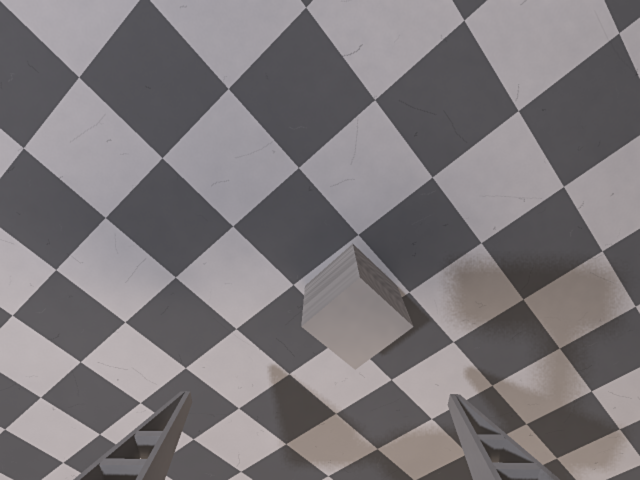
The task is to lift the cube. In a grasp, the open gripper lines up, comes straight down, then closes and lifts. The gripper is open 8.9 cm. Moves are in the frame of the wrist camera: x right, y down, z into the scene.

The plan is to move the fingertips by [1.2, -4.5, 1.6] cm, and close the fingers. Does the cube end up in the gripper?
No.
